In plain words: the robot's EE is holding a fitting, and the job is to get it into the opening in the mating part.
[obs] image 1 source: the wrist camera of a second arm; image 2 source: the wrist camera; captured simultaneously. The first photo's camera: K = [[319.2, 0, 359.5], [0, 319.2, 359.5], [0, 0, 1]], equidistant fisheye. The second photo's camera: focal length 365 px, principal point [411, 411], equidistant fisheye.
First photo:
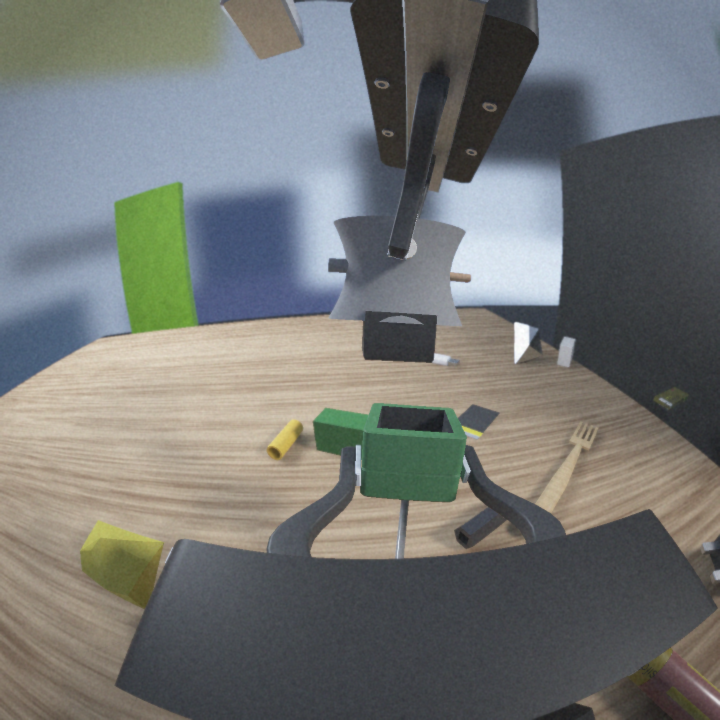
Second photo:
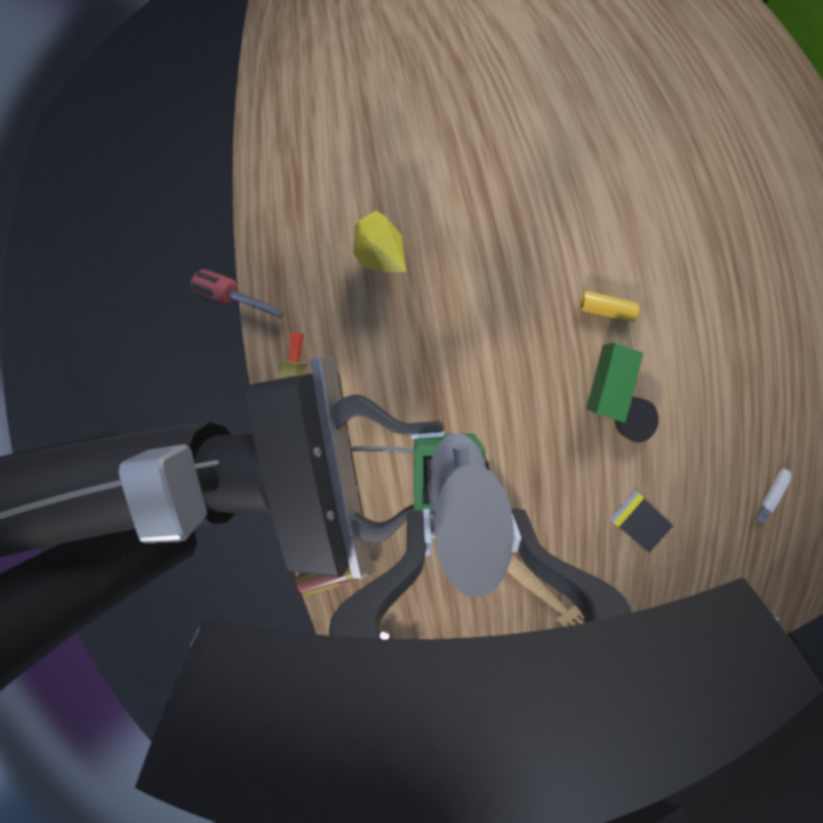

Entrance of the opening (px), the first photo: [414, 418]
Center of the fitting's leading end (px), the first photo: [394, 356]
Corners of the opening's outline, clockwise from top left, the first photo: [381, 405], [444, 410], [453, 433], [376, 427]
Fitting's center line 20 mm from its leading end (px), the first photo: [398, 296]
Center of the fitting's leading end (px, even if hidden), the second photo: [456, 480]
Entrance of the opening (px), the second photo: [449, 480]
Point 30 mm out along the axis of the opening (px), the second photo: [457, 509]
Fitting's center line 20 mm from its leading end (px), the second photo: [463, 502]
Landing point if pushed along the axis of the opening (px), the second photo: [451, 463]
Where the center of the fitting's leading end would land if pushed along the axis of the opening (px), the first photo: [390, 416]

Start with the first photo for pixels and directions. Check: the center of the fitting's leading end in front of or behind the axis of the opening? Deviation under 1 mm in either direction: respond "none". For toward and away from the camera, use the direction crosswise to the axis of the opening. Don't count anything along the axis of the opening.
none

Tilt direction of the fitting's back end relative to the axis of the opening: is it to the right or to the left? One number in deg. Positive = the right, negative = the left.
0

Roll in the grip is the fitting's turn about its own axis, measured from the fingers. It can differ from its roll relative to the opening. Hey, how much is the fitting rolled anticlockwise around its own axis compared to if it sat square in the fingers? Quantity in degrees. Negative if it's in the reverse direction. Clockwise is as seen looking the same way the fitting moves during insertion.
9

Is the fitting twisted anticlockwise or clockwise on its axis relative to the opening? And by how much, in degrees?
Anticlockwise, 9°

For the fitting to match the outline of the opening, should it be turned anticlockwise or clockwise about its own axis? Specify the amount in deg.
Clockwise, 9°

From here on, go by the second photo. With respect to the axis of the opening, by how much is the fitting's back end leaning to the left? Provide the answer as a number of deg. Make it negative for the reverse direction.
0
